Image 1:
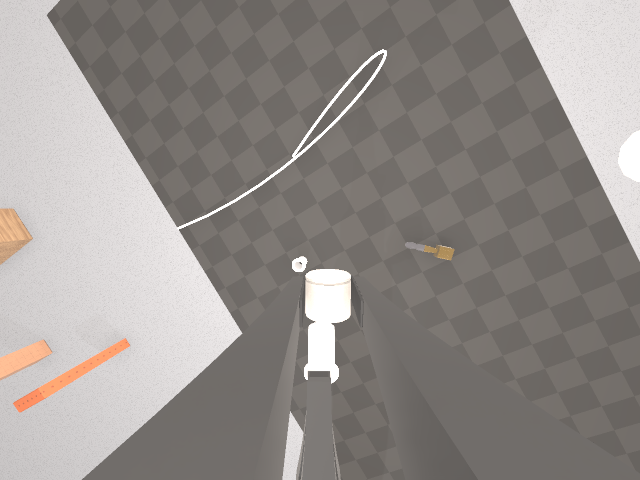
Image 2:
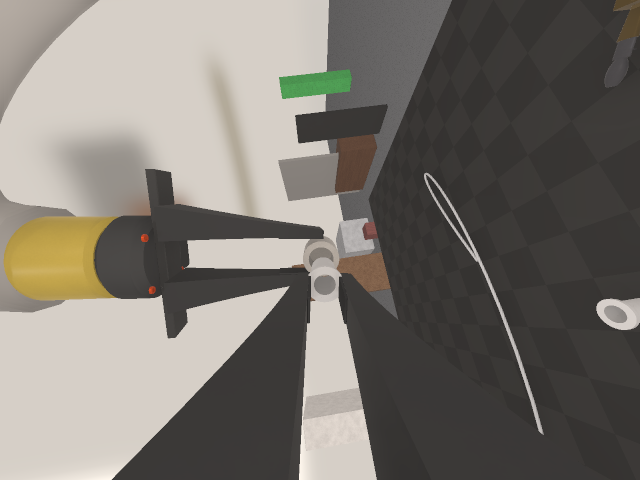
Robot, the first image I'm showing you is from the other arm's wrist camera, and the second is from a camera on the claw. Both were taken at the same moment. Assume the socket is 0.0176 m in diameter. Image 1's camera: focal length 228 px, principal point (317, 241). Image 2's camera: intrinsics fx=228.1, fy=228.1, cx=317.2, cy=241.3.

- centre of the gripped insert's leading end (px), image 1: (321, 327)
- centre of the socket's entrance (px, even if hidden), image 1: (328, 313)
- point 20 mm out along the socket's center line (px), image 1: (327, 346)
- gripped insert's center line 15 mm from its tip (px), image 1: (321, 351)
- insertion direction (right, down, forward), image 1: [0.00, -1.00, -0.09]
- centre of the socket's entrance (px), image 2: (321, 259)
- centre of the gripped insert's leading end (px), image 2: (323, 268)
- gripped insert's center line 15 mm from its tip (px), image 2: (323, 276)
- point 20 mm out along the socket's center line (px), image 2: (322, 268)
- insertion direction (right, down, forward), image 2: [-0.01, -0.20, 0.98]
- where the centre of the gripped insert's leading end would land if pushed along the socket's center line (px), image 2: (322, 264)
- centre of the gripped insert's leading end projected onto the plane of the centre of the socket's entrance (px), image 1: (321, 313)

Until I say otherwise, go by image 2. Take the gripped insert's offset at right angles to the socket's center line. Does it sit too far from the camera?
Yes.

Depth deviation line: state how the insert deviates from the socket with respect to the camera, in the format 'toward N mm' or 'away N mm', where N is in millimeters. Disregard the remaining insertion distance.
away 3.8 mm

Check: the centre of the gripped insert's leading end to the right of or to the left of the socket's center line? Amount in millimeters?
0.7 mm right
